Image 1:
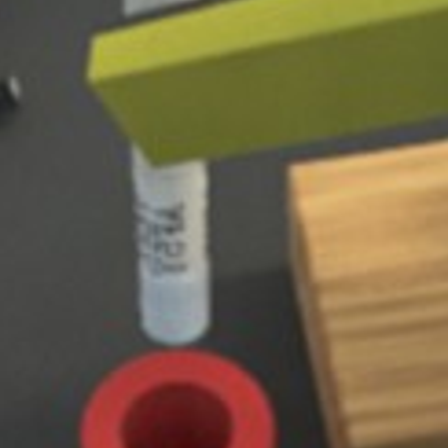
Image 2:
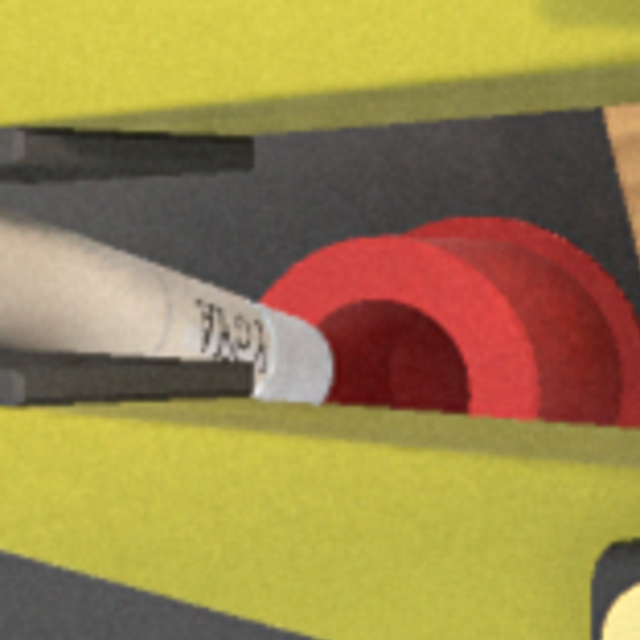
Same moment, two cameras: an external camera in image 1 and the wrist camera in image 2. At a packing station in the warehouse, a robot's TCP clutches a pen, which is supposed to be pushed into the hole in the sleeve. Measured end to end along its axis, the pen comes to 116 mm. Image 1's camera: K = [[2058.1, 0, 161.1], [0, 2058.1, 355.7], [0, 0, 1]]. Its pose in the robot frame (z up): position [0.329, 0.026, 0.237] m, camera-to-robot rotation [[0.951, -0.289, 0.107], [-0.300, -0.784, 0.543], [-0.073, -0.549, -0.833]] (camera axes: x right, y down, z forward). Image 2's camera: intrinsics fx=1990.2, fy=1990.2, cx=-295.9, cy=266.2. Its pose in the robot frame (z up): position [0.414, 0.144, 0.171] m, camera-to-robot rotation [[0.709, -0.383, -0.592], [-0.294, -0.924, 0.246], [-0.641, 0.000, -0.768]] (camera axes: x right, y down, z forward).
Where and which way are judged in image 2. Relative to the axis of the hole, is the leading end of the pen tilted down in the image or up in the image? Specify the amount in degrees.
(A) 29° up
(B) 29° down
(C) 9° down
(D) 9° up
C
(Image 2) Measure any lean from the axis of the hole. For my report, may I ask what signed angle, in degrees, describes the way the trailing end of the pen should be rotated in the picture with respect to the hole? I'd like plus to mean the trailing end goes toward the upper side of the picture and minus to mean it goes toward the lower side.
-9°
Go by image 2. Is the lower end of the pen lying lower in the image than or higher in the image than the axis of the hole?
Higher
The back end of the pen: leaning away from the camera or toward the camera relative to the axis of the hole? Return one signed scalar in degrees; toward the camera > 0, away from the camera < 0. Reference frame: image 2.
3
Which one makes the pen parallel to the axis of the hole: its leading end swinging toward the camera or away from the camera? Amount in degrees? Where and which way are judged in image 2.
3° toward
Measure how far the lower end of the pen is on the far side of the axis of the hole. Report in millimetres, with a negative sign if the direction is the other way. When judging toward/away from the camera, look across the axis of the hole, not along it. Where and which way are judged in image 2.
-1
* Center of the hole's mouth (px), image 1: (176, 429)
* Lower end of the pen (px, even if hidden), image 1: (175, 325)
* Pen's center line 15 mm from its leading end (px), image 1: (172, 233)
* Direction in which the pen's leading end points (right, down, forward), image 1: [0.03, 0.68, 0.73]
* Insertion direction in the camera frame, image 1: [0.07, 0.55, 0.83]
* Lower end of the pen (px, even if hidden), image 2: (284, 371)
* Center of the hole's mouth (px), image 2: (378, 390)
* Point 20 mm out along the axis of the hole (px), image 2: (270, 403)
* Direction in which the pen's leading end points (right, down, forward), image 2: [0.61, 0.17, 0.77]
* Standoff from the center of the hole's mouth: 20 mm
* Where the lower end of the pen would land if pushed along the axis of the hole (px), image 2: (390, 361)
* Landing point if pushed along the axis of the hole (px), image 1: (186, 414)
